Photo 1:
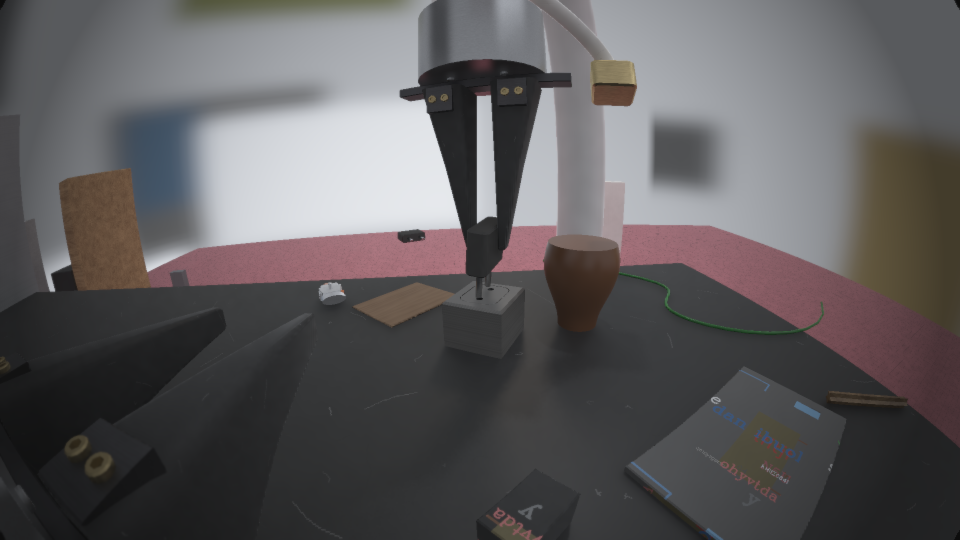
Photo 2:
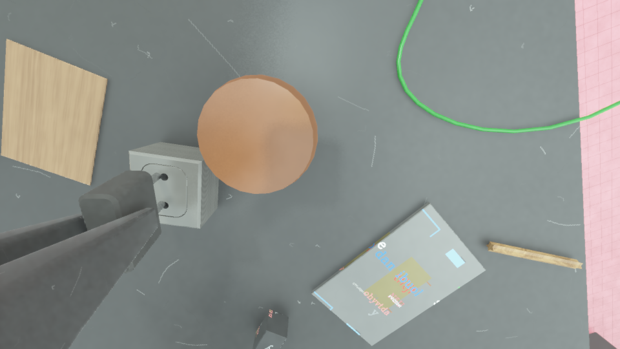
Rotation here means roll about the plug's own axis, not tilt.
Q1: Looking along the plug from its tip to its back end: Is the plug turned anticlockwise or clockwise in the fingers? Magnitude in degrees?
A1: Anticlockwise, 4 deg
